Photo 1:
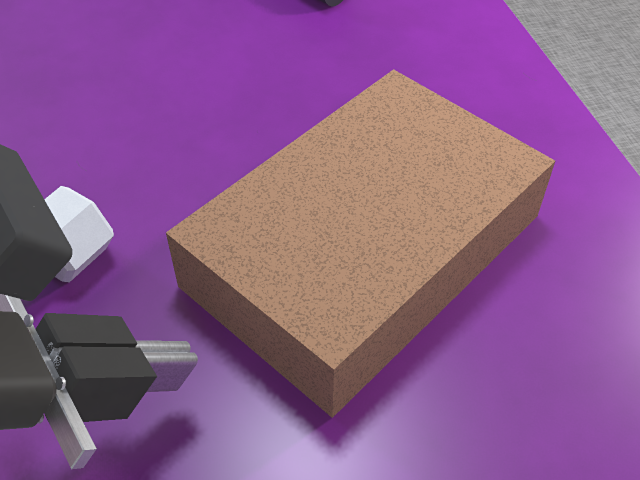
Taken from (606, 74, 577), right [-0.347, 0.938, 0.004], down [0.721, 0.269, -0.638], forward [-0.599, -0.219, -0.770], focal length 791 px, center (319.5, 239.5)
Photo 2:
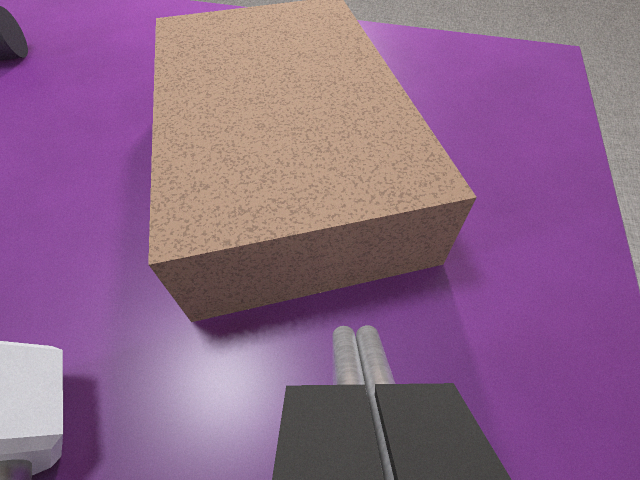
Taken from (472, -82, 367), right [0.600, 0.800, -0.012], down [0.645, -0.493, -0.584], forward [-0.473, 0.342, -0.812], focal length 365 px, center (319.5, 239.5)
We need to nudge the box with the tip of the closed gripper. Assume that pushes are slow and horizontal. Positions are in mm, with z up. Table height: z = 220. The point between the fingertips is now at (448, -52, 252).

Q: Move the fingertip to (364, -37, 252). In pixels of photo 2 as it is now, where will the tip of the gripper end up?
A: (257, 182)

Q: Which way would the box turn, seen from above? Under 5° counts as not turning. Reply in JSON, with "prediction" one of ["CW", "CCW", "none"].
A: {"prediction": "CW"}

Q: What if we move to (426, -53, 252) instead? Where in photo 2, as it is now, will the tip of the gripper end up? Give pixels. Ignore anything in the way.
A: (311, 307)

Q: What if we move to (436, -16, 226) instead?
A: (398, 301)

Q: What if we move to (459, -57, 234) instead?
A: (361, 407)

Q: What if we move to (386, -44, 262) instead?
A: (269, 206)

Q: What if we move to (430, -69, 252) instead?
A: (279, 342)

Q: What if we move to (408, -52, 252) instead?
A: (284, 269)
